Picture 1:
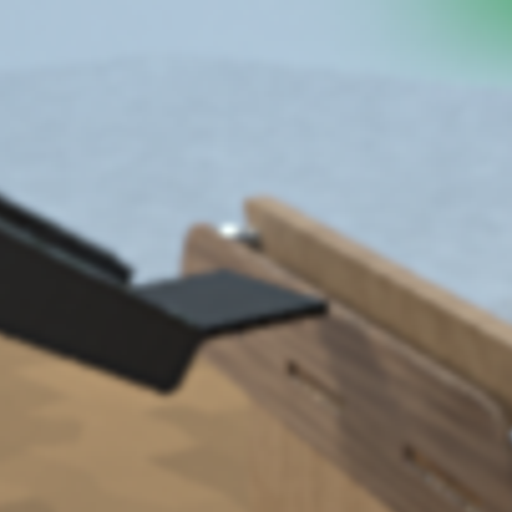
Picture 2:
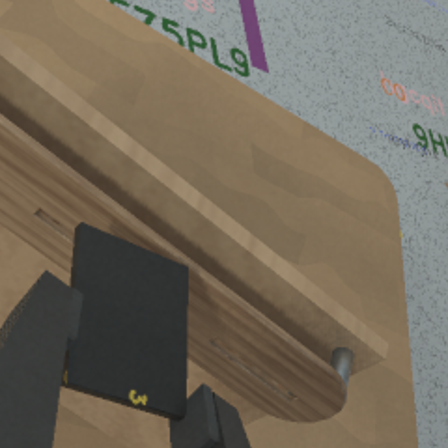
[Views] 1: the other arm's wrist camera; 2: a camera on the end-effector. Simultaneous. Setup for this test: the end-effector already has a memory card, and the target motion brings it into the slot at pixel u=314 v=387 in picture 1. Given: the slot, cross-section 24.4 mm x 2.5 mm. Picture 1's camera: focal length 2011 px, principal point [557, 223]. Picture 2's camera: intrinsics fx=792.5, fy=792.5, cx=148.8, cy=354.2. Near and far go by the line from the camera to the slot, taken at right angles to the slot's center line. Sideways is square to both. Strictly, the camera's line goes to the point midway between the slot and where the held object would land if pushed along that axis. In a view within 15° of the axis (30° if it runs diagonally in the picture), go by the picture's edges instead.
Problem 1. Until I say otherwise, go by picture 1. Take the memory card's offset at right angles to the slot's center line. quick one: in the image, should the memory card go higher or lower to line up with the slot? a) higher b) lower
b

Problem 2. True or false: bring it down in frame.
True

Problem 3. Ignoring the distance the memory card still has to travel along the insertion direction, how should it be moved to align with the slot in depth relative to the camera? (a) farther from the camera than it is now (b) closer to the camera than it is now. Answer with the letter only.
a

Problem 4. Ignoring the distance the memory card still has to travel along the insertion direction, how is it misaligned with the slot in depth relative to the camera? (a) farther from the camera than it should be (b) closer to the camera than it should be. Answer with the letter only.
b

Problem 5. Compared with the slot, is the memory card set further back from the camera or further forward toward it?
Further forward

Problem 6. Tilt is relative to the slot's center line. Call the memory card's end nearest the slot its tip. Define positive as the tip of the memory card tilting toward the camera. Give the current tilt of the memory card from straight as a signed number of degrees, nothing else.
-18

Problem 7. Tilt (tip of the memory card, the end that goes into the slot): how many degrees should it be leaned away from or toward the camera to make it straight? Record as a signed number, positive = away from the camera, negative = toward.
-18°

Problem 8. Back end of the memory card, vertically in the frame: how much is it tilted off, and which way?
5°, down

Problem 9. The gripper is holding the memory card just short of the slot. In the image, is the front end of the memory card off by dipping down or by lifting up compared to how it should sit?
up
